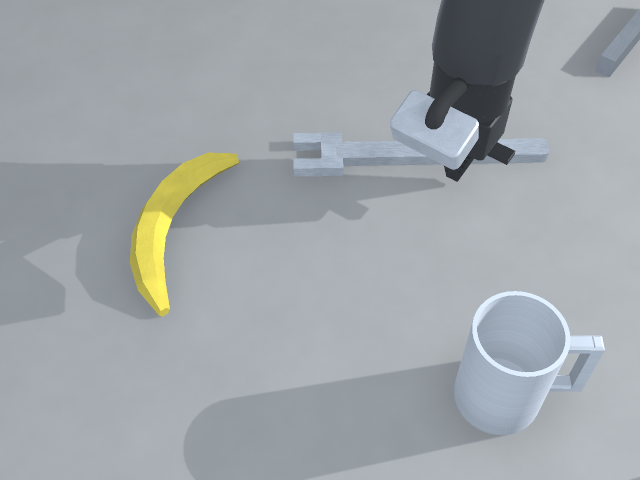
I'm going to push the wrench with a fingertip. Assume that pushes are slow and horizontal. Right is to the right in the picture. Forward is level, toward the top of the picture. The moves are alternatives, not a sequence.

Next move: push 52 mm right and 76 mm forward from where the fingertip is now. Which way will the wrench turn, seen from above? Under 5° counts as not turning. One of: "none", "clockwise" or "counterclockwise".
counterclockwise

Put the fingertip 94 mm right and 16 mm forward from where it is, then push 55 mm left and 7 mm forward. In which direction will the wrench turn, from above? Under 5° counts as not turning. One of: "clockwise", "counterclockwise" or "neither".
neither

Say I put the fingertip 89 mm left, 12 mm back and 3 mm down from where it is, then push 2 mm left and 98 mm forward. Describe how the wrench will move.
It slides, and turns clockwise by about 30° (seen from above).

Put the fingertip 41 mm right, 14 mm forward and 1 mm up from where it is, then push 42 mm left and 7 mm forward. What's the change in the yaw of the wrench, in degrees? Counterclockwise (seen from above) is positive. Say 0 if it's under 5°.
0

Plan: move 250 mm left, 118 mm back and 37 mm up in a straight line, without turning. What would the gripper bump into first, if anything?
Nothing

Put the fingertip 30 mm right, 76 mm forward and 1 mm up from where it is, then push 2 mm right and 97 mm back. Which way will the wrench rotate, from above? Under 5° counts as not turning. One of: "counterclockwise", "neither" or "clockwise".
clockwise

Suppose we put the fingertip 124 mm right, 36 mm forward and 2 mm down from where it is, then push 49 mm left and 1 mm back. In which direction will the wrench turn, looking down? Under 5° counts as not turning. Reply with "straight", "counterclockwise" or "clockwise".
straight

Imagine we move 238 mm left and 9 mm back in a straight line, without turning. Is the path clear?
No.

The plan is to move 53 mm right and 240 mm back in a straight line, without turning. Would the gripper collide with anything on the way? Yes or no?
Yes
